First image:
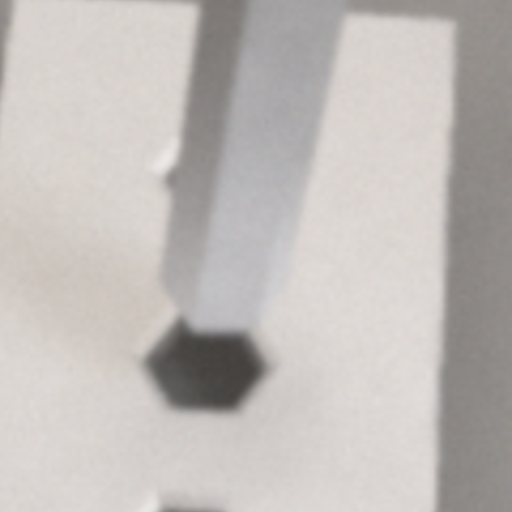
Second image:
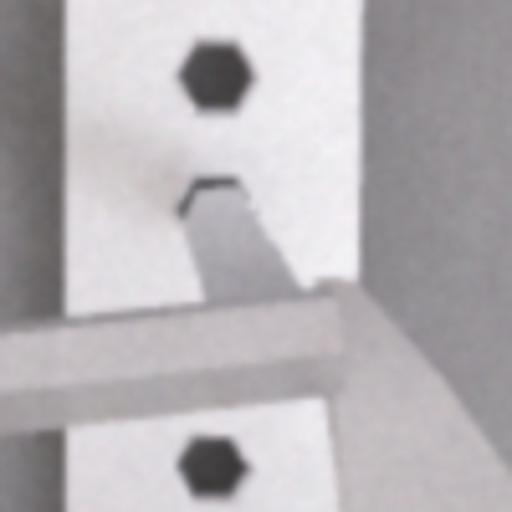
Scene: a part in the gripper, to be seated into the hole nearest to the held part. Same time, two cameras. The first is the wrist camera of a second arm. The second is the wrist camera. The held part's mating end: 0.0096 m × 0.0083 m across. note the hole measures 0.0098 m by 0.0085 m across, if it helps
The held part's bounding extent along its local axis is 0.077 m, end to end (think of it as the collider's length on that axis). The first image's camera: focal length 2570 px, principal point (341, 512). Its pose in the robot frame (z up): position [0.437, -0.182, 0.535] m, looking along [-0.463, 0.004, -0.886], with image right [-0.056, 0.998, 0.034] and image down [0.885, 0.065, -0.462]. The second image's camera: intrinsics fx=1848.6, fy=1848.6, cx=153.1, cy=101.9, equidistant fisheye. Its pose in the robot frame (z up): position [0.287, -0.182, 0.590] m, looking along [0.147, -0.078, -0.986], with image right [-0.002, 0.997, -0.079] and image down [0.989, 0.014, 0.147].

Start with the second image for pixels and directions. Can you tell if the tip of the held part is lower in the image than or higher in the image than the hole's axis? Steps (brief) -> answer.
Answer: Leading end at (220, 220), hole at (213, 213)
Gap along the axis ≈ 8.5 mm
Pushed straight in, it lands at (223, 206)
Its miss has a component of 6.7 px toward the top of the picture
Scale that way ≈ 7.8 px/mm
Offset = 6.7 / 7.8 = 0.9 mm
=> higher
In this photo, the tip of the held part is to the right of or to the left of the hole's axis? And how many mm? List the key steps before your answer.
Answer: Leading end at (220, 220), hole at (213, 213)
Gap along the axis ≈ 8.5 mm
Pushed straight in, it lands at (223, 206)
Its miss has a component of 9.4 px to the right
Scale that way ≈ 7.97 px/mm
Offset = 9.4 / 7.97 = 1.2 mm
=> 1.2 mm right
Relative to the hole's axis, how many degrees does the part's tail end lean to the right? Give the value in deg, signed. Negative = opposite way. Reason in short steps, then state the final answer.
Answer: Leading end at (220, 220)
50 mm back along its center line: (256, 297)
If it were straight, that would be at (196, 331)
The difference has a component of 58.6 px to the right
At about 10.6 px/mm, that's 58.6 / 10.6 = 5.5 mm
Its tail end leans asin(5.5 / 50) = 6° that way, so its leading end points to the left
=> 6
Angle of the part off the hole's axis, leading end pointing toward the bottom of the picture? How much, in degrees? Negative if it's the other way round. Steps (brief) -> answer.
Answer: Leading end at (220, 220)
50 mm back along its center line: (256, 297)
If it were straight, that would be at (196, 331)
The difference has a component of 34.5 px toward the top of the picture
At about 10.23 px/mm, that's 34.5 / 10.23 = 3.4 mm
Its tail end leans asin(3.4 / 50) = 4° that way, so its leading end points toward the bottom of the picture
=> 4
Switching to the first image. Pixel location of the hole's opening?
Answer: (205, 357)
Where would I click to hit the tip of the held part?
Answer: (221, 289)
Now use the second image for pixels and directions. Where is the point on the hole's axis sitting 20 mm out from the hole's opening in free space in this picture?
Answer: (205, 248)
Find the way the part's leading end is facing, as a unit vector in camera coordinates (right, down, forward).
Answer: [-0.03, -0.08, 1.00]
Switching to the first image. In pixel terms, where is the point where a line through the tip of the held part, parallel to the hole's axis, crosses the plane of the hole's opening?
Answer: (221, 348)
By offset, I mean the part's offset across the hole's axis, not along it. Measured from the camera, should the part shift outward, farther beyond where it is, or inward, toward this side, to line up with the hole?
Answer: Inward
